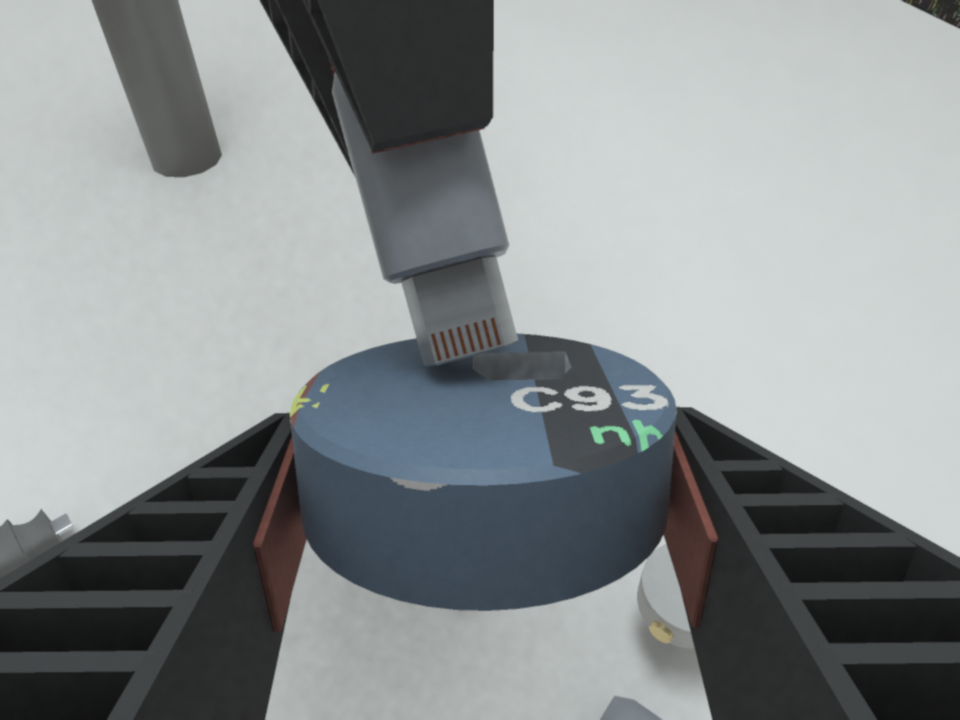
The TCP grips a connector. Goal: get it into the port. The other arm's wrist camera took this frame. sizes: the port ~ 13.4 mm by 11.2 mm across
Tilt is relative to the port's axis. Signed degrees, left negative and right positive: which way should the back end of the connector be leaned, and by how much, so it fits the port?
+14°

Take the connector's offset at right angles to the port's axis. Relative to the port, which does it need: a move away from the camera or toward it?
away

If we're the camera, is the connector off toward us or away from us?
toward us

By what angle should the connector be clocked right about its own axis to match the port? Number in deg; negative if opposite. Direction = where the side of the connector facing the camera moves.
-1

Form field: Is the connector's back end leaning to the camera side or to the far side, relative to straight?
The back end leans 15° to the far side.

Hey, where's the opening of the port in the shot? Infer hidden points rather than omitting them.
(521, 365)

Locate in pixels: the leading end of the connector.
(471, 353)

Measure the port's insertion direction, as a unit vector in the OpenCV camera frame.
[0.02, 0.94, 0.34]

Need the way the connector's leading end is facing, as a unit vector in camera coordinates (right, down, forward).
[0.26, 0.96, 0.07]
